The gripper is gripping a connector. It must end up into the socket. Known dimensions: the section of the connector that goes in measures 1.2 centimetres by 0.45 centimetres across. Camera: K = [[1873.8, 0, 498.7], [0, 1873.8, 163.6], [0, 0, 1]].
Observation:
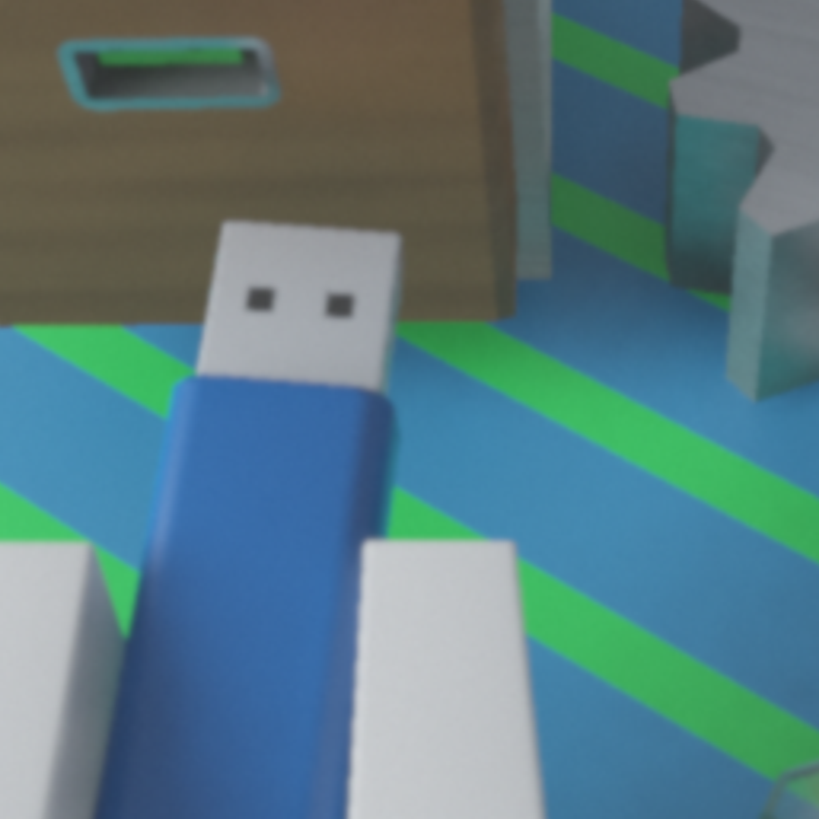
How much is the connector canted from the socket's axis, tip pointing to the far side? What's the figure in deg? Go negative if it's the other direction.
-12
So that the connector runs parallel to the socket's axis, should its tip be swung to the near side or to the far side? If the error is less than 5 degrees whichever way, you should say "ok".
far side
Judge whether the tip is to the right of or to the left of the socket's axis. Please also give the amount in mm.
11.2 mm right
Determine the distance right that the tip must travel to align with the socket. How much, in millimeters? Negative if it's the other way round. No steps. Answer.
-11.2
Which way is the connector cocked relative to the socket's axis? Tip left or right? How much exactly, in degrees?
2 degrees right
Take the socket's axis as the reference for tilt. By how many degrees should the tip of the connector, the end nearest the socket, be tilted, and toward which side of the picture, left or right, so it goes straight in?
2° to the left
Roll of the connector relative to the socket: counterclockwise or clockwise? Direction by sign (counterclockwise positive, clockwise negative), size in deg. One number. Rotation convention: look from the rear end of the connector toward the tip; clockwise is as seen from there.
-2
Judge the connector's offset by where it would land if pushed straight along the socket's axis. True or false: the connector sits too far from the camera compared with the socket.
True
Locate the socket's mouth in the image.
(170, 73)
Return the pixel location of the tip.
(316, 239)
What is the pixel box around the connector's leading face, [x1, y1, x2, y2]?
[224, 218, 405, 260]
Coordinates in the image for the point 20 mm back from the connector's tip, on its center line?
(271, 523)
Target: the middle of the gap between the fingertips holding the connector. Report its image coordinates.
(244, 607)
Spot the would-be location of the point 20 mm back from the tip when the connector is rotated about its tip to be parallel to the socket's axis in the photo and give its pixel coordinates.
(289, 499)
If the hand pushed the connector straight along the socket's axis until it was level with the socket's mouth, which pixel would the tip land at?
(325, 149)
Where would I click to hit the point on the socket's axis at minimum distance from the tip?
(154, 164)
